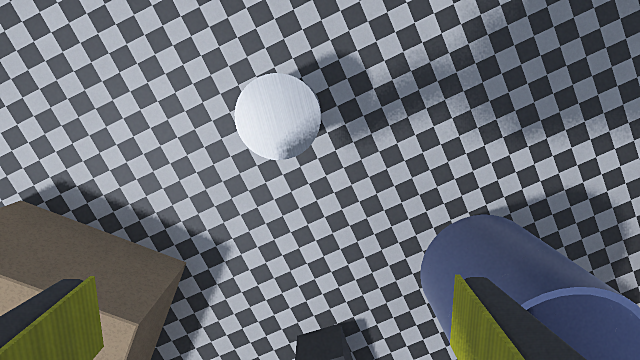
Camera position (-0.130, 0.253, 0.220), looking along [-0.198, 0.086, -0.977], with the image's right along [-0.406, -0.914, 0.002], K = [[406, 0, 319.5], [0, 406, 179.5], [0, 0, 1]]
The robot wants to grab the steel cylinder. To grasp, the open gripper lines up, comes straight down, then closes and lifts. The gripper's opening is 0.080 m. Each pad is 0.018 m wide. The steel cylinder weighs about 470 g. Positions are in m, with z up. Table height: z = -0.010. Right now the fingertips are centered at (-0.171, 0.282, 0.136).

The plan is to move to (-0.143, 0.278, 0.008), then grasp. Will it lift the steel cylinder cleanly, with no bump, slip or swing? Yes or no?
Yes

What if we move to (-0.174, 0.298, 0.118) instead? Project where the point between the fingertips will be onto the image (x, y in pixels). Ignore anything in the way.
(236, 307)

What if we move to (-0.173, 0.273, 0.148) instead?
(314, 333)
